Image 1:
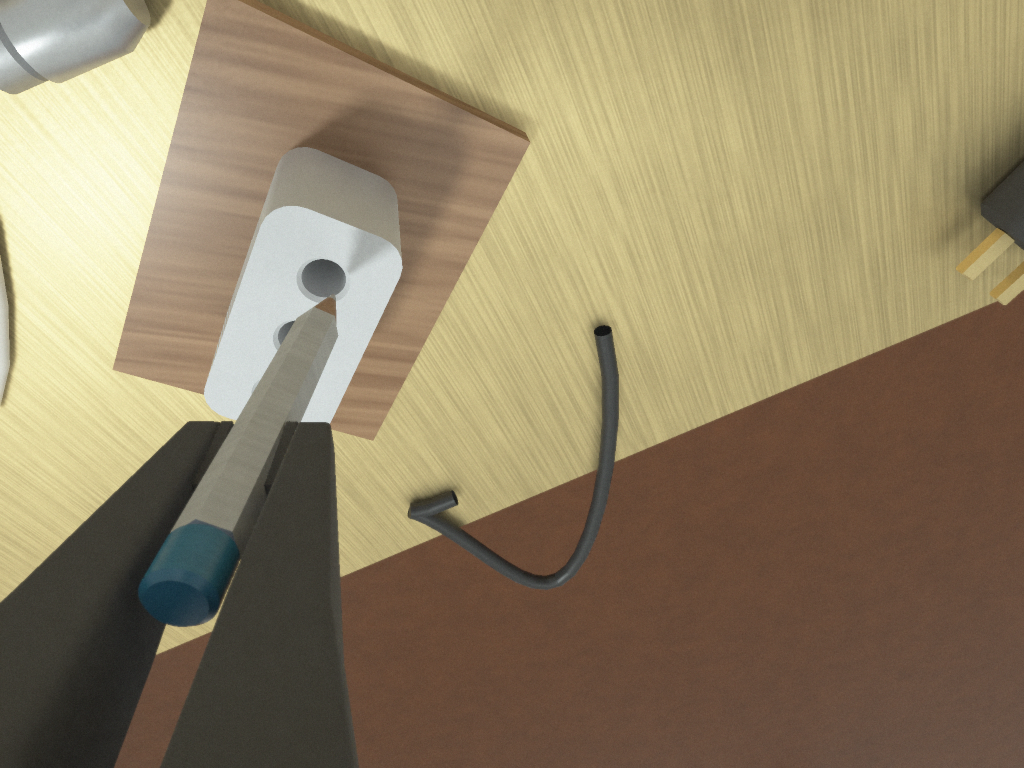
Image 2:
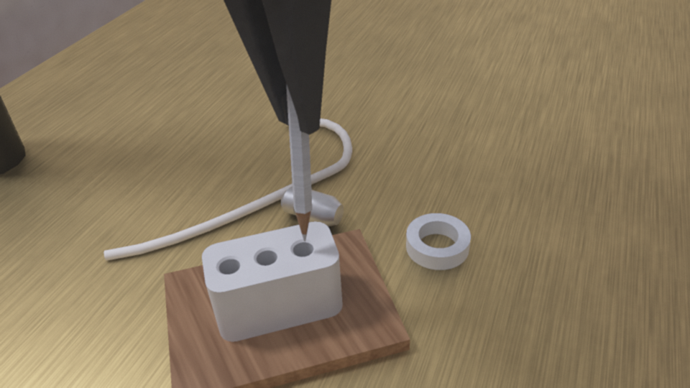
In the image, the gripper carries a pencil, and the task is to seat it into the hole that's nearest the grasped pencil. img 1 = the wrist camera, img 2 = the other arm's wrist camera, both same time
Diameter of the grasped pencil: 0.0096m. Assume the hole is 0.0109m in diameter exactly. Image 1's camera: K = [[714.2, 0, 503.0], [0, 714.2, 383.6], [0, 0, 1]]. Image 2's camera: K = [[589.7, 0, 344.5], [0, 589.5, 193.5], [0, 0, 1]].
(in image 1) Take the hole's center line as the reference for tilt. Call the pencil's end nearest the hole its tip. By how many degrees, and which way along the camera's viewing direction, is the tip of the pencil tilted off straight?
8° away from the camera
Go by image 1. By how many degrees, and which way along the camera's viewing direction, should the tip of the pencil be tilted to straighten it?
8° toward the camera
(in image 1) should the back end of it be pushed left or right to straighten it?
right
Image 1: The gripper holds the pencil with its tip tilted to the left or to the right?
The tip is tilted to the right.
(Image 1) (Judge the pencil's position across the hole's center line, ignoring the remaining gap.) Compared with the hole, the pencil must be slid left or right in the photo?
Left
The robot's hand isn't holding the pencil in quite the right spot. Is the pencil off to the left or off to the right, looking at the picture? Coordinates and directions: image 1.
It's off to the right.
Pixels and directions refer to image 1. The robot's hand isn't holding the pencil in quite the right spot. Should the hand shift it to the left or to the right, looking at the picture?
It should shift it to the left.
